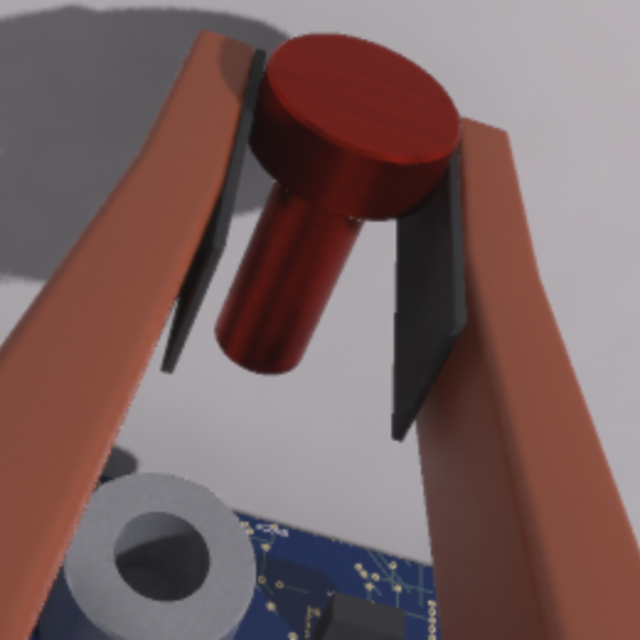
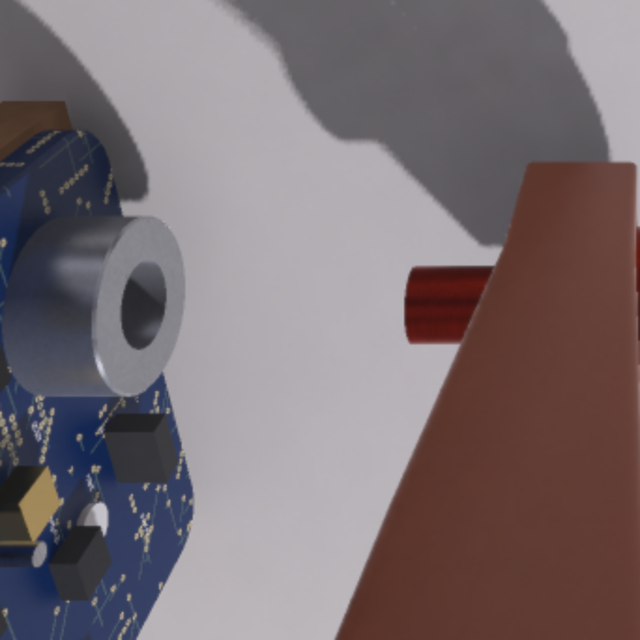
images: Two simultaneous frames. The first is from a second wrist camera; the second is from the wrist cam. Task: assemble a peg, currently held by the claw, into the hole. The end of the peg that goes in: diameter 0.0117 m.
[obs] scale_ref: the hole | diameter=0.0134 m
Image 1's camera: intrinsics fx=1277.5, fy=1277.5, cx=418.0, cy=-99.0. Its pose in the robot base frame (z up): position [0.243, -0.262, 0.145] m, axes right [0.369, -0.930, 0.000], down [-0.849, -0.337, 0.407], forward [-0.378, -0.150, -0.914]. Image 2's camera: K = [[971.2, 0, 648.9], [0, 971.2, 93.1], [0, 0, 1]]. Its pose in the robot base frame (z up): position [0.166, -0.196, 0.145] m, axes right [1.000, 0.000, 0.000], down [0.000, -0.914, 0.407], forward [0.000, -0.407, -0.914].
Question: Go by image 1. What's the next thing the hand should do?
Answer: It's lined up and straight, so guide it straight in.
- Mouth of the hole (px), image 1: [162, 555]
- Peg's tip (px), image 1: [260, 338]
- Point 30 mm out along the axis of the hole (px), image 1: [231, 400]
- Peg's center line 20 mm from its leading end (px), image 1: [313, 214]
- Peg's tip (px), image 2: [413, 304]
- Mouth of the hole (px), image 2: [144, 304]
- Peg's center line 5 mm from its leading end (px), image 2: [446, 304]
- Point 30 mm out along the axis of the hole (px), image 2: [341, 304]
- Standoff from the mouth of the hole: 41.1 mm
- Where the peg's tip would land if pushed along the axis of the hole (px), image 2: [144, 304]
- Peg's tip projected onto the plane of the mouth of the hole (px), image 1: [162, 556]
